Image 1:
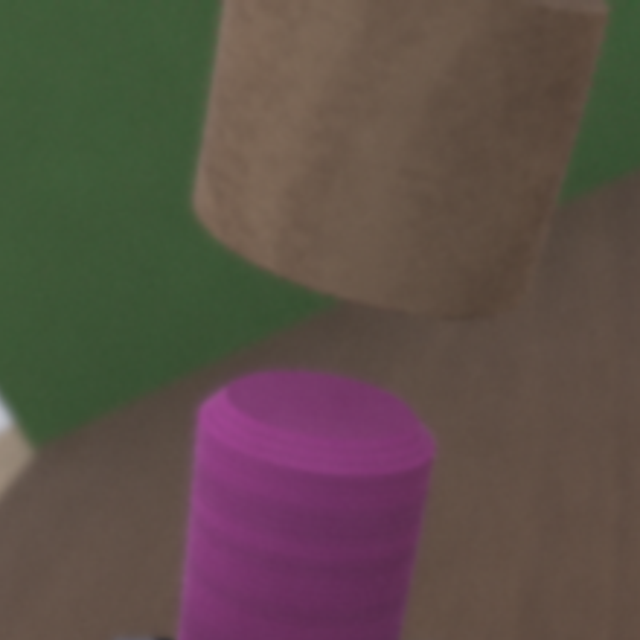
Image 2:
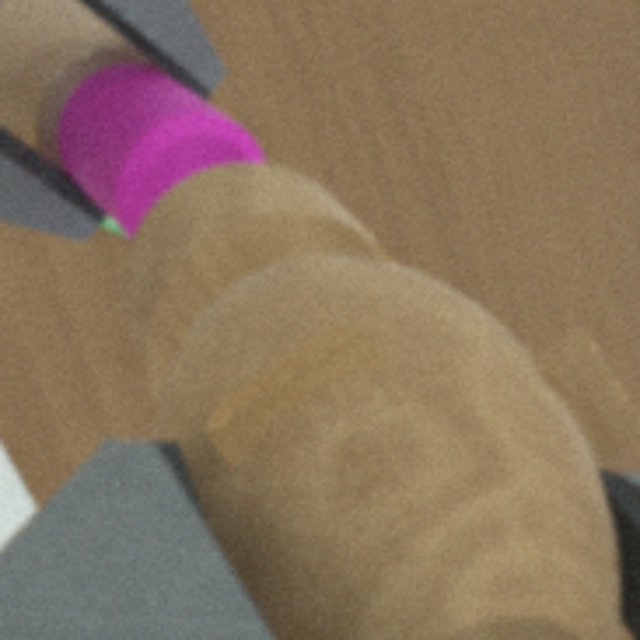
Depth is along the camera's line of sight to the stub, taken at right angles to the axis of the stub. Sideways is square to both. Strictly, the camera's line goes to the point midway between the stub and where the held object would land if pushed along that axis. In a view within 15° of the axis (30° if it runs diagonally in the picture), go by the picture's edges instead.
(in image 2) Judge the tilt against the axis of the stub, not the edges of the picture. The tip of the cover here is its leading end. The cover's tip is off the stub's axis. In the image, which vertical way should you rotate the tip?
Up
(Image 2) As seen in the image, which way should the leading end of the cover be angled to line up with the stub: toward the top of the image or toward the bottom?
top
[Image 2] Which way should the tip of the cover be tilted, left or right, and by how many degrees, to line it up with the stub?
Left, 11 degrees
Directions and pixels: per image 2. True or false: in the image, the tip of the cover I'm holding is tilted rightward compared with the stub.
True
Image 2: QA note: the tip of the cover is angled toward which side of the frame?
Right
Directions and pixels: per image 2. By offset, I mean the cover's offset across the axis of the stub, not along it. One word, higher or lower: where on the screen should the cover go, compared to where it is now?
higher
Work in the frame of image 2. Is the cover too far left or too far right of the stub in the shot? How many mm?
Right, 2 mm
